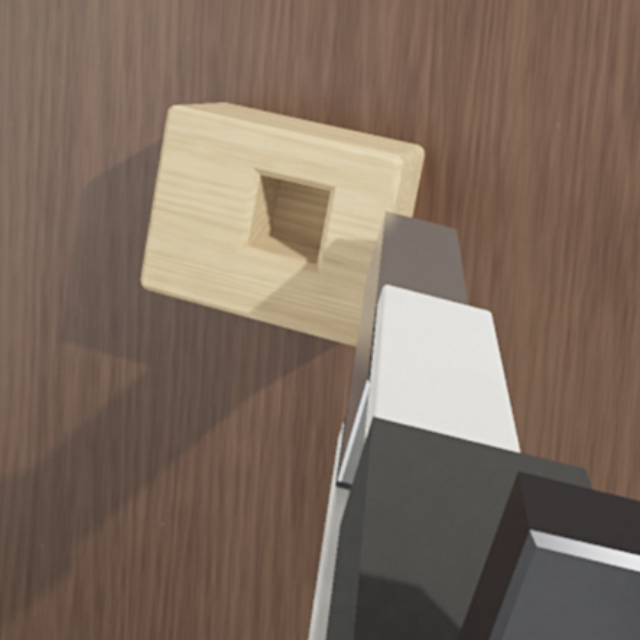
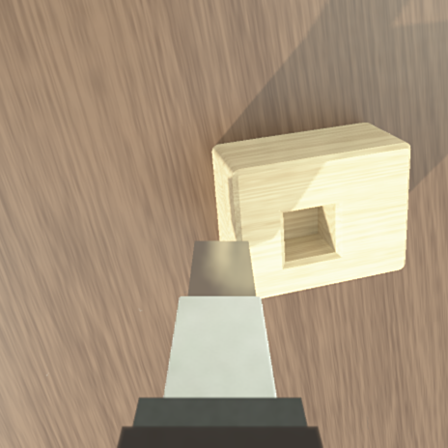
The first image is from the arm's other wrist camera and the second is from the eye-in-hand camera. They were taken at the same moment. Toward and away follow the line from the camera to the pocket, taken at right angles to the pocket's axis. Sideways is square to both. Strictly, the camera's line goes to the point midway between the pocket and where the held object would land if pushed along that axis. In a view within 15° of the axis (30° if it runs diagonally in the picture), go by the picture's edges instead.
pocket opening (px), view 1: (286, 220)
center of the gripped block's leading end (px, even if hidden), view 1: (411, 252)
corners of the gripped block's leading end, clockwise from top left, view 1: (386, 212), (454, 230), (434, 292), (368, 275)
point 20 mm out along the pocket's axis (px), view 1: (260, 232)
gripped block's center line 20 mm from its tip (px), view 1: (410, 282)
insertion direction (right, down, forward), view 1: [0.20, -0.07, 0.98]
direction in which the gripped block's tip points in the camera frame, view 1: [0.00, -0.24, 0.97]
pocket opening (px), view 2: (311, 234)
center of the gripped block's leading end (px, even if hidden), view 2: (221, 265)
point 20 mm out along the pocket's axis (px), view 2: (332, 257)
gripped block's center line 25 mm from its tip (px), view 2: (221, 293)
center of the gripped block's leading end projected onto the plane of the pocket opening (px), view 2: (216, 256)
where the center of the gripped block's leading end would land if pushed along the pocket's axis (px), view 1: (416, 247)
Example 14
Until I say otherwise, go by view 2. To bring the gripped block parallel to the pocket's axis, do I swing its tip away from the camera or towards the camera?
towards
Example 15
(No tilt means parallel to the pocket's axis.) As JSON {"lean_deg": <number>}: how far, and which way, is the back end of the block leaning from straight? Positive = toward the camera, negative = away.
{"lean_deg": 13}
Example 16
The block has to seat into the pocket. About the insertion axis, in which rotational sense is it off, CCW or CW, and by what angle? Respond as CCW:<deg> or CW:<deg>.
CW:5
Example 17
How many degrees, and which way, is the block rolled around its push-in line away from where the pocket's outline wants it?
5° clockwise.
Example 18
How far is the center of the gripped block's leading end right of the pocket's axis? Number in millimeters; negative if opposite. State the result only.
-36.8
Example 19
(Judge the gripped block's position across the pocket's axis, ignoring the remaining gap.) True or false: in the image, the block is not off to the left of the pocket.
False
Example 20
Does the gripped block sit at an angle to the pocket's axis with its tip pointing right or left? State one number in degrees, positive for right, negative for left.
8
